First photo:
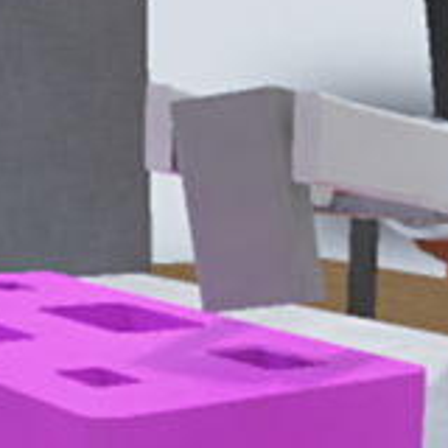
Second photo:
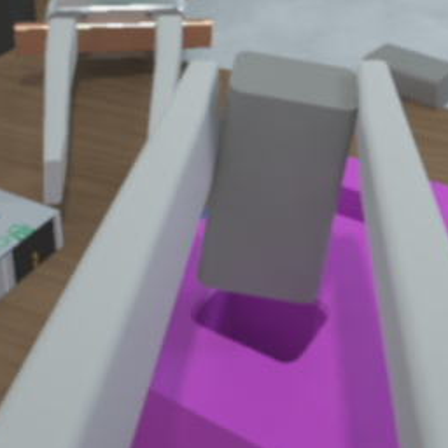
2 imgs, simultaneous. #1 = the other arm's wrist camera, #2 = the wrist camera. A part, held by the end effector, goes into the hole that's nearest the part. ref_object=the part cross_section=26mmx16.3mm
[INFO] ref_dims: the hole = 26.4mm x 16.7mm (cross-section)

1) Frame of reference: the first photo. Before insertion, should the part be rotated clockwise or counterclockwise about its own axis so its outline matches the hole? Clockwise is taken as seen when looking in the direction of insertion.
Clockwise

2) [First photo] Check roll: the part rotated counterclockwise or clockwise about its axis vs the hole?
Counterclockwise
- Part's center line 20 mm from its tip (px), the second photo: x=274, y=188
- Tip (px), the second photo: x=259, y=266
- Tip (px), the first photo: x=264, y=306
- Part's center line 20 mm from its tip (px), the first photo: x=251, y=217
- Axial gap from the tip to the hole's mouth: 11.6 mm

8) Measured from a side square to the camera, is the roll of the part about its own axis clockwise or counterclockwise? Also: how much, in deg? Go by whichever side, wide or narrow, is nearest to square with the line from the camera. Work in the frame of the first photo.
23° clockwise
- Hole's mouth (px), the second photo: x=260, y=312

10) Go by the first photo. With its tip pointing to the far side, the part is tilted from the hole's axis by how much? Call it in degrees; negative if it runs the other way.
-7

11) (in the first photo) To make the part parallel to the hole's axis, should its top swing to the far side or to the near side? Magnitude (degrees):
7° to the near side

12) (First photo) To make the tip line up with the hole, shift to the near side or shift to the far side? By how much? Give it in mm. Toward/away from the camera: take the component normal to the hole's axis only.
0.0 mm
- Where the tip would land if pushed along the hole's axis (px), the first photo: x=264, y=356
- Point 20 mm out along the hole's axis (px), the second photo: x=257, y=232

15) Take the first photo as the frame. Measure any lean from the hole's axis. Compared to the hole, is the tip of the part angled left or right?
Right.

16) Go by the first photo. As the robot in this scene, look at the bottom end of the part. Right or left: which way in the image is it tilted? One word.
right
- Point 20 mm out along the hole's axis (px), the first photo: x=265, y=269
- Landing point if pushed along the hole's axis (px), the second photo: x=260, y=312
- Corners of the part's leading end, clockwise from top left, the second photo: x=205, y=229, x=318, y=248, x=317, y=306, x=193, y=285
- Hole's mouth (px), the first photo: x=264, y=356
